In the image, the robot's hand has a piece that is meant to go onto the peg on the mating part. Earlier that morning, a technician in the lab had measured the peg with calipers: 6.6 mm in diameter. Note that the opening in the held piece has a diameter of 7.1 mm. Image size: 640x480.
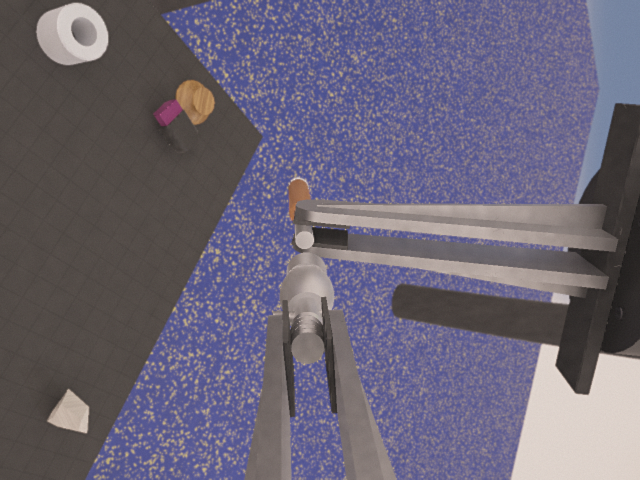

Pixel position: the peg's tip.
(304, 240)
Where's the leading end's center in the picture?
(306, 270)
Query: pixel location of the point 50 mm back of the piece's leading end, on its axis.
(307, 343)
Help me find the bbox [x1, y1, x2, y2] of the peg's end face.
[295, 231, 313, 249]
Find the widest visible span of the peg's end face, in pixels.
19 px
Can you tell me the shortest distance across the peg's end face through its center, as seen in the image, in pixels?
18 px
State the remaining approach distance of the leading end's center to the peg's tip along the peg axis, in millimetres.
0.5 mm
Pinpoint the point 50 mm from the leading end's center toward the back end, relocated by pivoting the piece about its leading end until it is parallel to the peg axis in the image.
(313, 334)
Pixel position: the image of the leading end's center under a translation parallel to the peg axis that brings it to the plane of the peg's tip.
(306, 270)
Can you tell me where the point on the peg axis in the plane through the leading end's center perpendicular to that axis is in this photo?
(304, 240)
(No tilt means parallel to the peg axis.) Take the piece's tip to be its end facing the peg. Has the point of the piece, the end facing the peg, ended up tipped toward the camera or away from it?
Toward the camera
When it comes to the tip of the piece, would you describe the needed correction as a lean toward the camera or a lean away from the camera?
Away
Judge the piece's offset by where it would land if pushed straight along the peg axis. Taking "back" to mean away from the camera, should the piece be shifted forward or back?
forward
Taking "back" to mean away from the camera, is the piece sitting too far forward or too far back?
too far back
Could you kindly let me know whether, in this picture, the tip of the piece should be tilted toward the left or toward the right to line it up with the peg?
The tip should be tilted toward the left.
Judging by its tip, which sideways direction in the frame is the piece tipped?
Right
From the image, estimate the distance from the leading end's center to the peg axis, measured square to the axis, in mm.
11.3 mm
